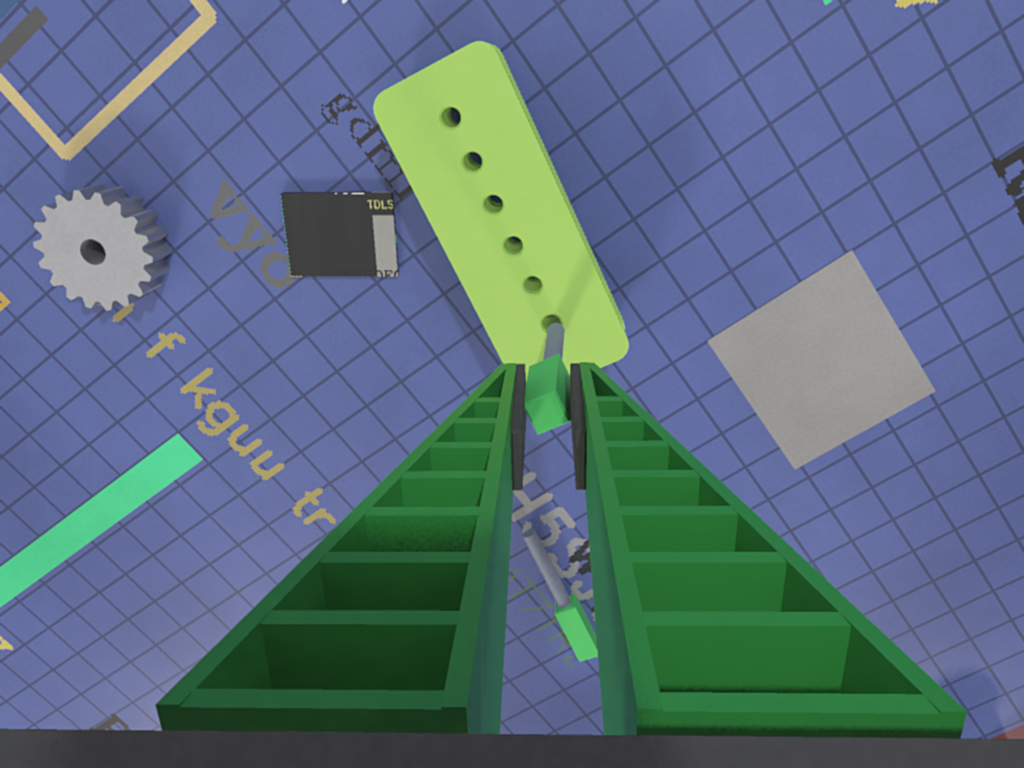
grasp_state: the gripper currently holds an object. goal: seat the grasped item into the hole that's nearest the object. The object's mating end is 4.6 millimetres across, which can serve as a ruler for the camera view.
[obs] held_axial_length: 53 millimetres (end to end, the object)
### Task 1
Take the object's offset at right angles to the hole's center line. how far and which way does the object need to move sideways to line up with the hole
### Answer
1 mm left
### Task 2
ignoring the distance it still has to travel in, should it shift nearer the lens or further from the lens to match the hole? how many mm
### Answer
nearer the lens, 2 mm
